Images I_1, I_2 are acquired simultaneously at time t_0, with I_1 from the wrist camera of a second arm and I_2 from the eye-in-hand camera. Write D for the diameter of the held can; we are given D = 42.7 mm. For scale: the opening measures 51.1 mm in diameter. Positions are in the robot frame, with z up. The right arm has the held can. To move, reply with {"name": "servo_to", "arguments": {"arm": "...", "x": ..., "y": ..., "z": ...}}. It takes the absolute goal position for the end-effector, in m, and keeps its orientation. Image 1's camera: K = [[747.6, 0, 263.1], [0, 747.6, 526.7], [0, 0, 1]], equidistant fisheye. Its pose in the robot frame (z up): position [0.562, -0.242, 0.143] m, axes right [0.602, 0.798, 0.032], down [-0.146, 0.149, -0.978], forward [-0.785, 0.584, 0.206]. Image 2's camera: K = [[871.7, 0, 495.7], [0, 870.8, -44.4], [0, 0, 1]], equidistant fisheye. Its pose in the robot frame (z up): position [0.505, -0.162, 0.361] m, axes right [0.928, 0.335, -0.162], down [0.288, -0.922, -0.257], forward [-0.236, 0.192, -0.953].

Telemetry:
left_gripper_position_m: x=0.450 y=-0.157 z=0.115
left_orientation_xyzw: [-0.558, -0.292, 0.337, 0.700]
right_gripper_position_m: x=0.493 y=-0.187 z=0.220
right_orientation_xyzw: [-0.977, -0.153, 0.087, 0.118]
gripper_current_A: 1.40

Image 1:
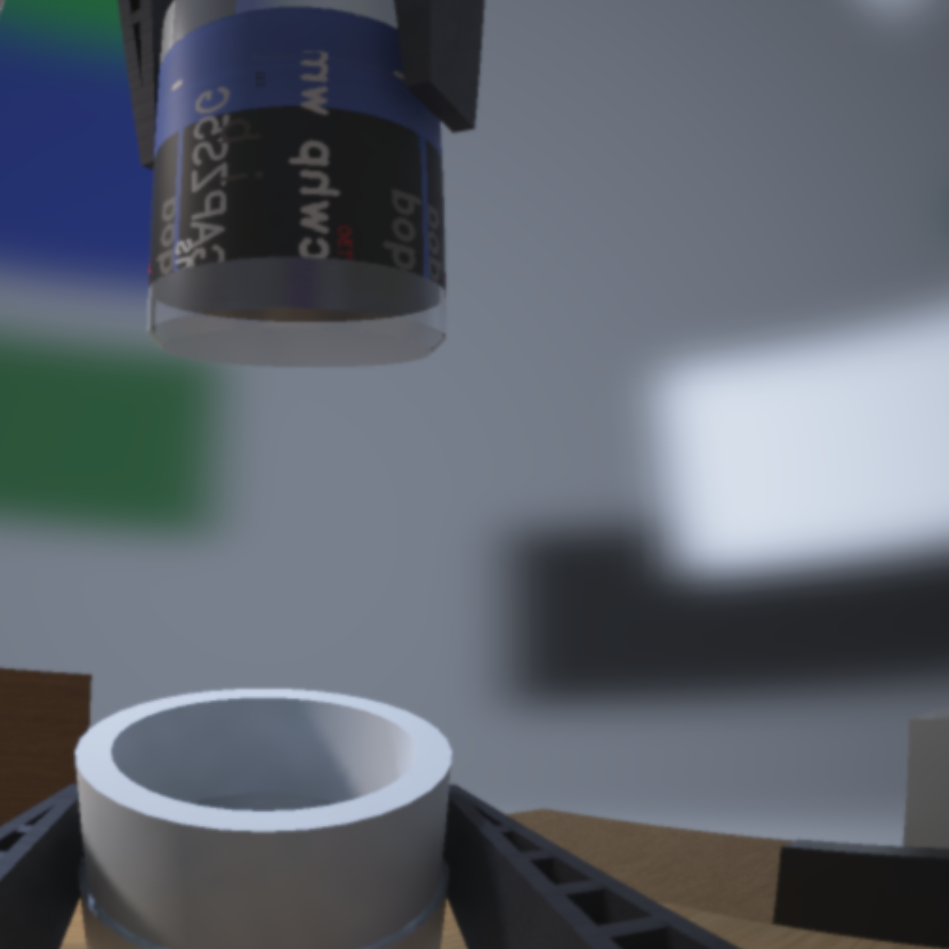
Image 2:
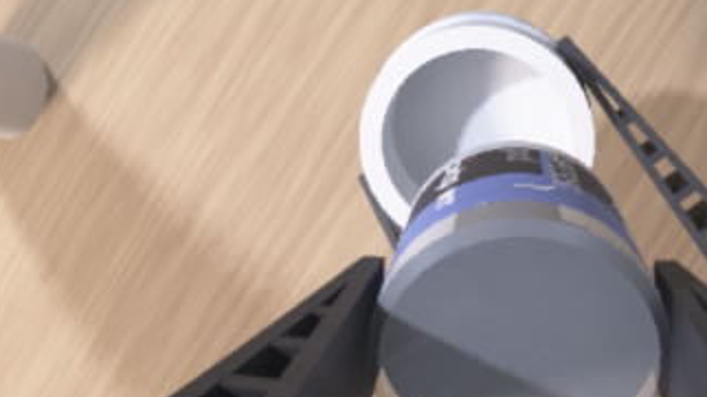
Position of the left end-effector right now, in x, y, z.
x=0.450 y=-0.157 z=0.115
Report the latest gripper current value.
1.40 A
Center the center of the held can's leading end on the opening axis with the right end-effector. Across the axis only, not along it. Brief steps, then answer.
Now at x=0.493 y=-0.187 z=0.220
Move by x=-0.012 y=0.003 z=0.003
x: 0.493 - 0.012 = 0.481
y: -0.187 + 0.003 = -0.184
z: 0.220 + 0.003 = 0.223
Answer: {"name": "servo_to", "arguments": {"arm": "right", "x": 0.481, "y": -0.184, "z": 0.223}}
